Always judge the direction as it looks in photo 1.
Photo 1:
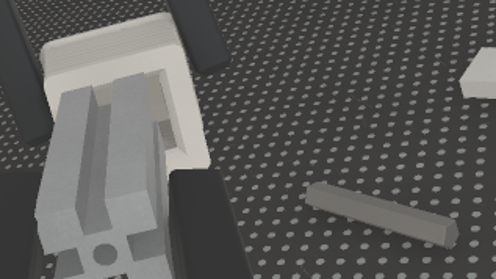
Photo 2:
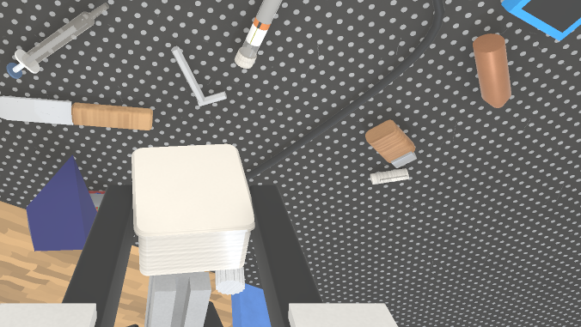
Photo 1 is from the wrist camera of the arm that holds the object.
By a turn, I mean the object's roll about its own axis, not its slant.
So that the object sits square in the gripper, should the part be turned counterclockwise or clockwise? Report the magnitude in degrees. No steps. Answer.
Clockwise, 15 deg

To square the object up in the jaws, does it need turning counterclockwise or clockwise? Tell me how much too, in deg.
Clockwise, 15 deg
